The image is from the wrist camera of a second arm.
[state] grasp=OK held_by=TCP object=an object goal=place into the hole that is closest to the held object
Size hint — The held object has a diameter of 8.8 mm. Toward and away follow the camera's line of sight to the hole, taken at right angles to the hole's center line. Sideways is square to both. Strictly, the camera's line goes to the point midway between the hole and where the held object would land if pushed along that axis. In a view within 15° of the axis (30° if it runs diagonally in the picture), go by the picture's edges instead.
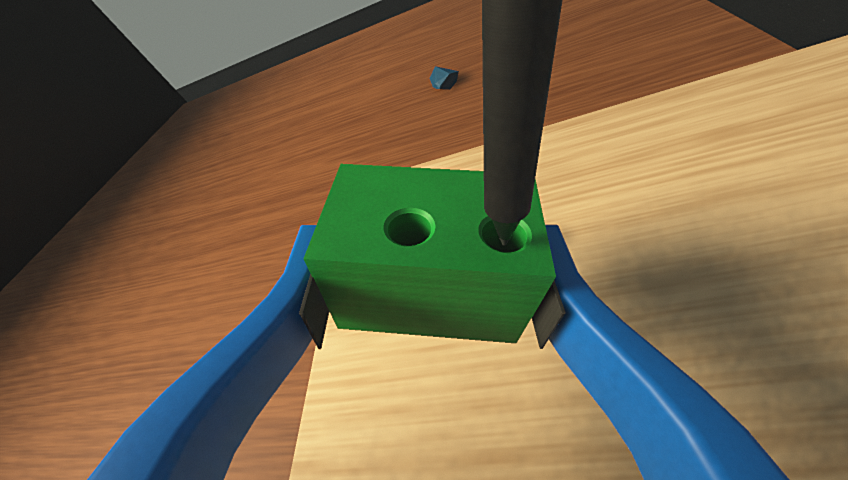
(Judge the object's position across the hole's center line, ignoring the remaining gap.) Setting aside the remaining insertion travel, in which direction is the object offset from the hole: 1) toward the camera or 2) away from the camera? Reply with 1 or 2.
1
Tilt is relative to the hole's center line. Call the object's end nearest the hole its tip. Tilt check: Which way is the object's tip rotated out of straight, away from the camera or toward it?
The tip is rotated 4° away from the camera.
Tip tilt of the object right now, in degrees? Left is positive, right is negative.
-8°
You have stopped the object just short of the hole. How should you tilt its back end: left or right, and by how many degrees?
Right, 8°
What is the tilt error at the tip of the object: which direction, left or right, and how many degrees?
Right, 8°
